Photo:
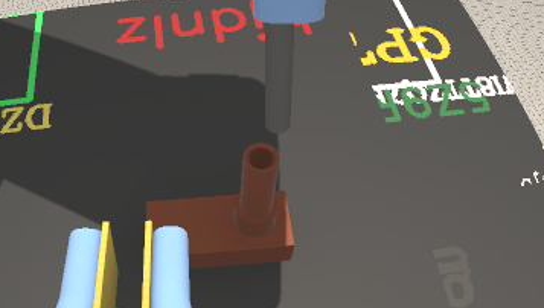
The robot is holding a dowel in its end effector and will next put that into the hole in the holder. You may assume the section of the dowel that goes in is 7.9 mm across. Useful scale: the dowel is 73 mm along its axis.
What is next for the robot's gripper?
Swing the dowel's top 4° right and 4° closer to the camera, pivoting on its bottom. Move the dowel 3.9 mm left and 4.8 mm closer to the camera. Then push it straight in.
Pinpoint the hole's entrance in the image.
[261, 157]
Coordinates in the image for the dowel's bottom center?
[277, 124]
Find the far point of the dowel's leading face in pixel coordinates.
[278, 115]
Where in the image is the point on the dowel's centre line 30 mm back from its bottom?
[279, 48]
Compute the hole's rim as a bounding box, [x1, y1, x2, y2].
[248, 147, 274, 168]
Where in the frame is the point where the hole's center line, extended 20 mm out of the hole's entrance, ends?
[265, 117]
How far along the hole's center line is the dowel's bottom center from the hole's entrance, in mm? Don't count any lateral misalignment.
12.0 mm
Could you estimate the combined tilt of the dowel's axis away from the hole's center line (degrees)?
5°
